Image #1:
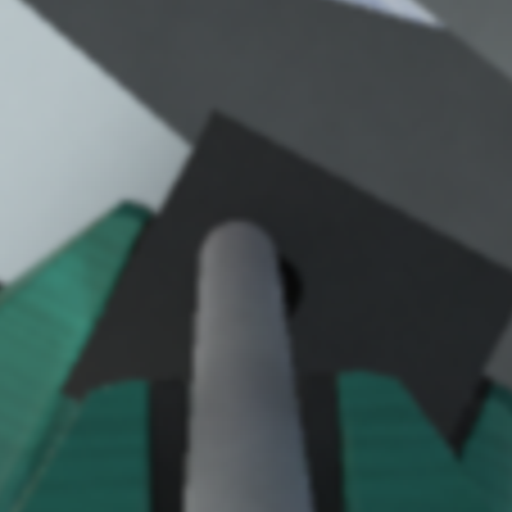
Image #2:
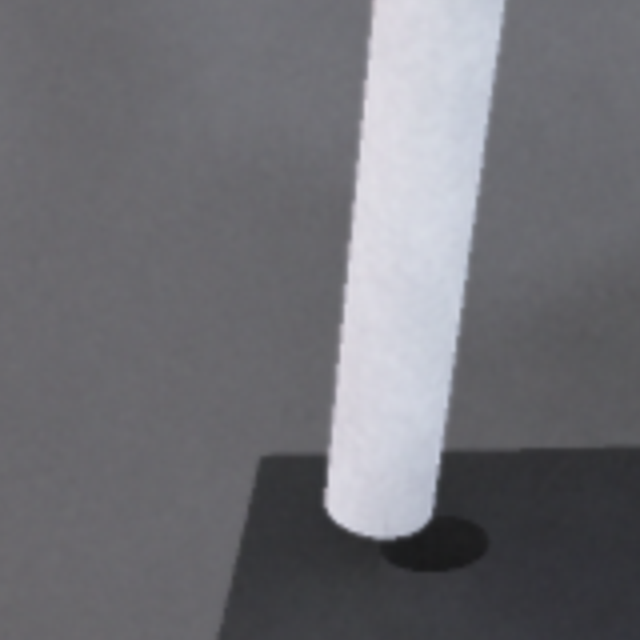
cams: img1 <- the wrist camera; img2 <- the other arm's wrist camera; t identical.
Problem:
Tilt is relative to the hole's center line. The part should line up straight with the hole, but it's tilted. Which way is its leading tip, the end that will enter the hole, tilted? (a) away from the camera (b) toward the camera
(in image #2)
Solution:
a

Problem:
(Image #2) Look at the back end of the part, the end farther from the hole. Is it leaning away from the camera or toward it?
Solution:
Toward it

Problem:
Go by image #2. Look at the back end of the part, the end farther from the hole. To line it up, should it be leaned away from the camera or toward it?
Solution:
Away

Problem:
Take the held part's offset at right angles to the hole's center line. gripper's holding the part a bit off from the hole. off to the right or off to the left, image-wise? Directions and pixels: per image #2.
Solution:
to the left

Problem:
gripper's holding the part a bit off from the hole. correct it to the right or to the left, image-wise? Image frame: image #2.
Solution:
to the right

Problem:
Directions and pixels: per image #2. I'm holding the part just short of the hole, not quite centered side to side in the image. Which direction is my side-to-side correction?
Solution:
Rightward.

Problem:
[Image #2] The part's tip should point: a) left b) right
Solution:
b

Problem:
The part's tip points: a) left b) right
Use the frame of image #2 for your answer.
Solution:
a

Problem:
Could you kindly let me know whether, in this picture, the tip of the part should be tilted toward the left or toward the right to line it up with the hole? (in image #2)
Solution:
The tip should be tilted toward the right.

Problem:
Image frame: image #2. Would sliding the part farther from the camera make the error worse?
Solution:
Yes

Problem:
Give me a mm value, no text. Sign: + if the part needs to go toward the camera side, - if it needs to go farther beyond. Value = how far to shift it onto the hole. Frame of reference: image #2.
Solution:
1
